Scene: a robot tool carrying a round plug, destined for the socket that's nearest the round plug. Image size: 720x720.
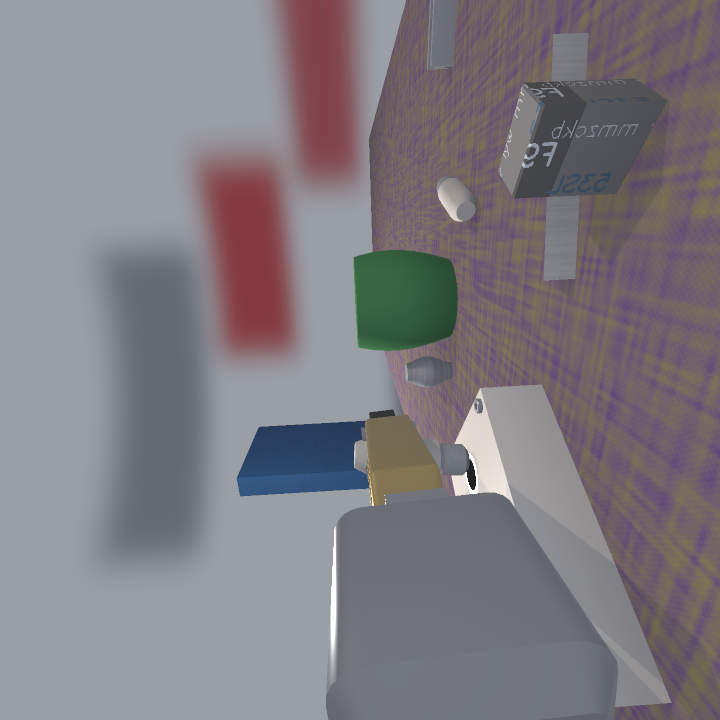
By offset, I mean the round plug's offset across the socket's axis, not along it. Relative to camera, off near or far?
Near

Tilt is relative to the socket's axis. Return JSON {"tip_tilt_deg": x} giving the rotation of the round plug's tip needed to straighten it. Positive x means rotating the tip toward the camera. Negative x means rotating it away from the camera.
{"tip_tilt_deg": 4}

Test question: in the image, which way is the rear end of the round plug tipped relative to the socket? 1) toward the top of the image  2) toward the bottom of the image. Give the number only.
1
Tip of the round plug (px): (465,459)
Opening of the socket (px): (470,474)
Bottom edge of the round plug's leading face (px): (466,471)
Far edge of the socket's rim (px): (466,474)
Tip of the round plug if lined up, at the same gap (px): (463,474)
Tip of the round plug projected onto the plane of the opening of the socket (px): (474,459)
